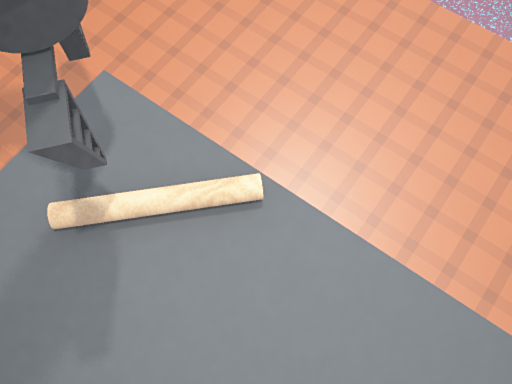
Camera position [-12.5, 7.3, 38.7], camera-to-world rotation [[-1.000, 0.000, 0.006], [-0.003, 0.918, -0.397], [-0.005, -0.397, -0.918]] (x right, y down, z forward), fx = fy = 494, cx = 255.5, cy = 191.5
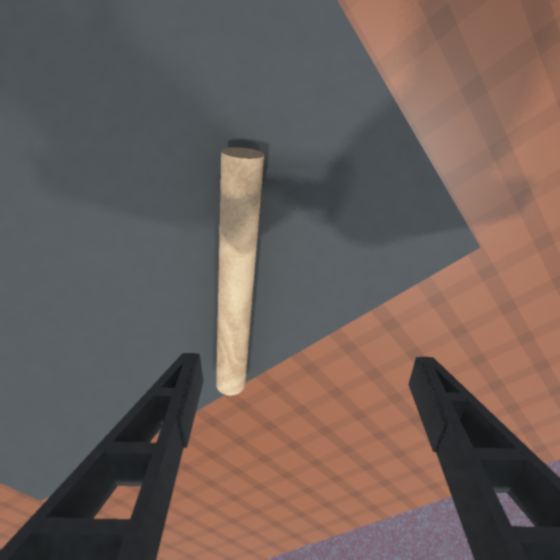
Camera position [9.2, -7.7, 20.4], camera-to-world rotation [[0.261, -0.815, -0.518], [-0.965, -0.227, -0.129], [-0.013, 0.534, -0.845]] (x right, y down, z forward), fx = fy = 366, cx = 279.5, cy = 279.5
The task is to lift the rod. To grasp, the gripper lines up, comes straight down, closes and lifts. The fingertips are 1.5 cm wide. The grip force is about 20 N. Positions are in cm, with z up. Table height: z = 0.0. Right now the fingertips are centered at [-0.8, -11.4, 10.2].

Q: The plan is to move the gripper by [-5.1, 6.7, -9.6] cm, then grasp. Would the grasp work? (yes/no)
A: no

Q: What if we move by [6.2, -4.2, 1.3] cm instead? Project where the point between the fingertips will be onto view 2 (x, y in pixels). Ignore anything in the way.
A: [511, 282]

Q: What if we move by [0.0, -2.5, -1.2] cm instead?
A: [360, 359]

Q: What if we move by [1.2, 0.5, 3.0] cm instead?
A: [307, 410]

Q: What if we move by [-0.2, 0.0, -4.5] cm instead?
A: [301, 304]
